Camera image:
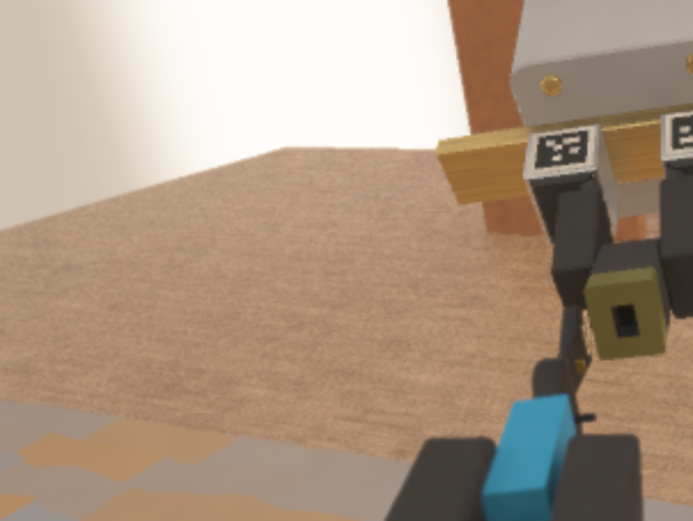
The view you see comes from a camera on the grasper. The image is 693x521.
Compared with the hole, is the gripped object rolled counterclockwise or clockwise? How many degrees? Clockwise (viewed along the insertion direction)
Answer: clockwise, 1 degree

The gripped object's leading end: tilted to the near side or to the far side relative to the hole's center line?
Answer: far side

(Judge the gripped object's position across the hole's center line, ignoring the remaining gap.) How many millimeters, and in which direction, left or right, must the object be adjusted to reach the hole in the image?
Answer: 7.9 mm, right

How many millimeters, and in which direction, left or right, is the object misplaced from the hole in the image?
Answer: 7.9 mm, left

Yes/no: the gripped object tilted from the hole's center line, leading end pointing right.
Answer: no

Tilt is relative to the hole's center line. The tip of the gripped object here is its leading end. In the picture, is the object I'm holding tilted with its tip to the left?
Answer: Yes
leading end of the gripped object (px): (580, 325)
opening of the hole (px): (625, 321)
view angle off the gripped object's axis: 22 degrees
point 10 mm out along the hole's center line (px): (619, 343)
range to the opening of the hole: 17.3 cm
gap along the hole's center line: 4.2 mm
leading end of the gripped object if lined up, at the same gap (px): (623, 330)
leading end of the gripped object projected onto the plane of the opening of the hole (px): (583, 316)
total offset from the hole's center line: 8.1 mm
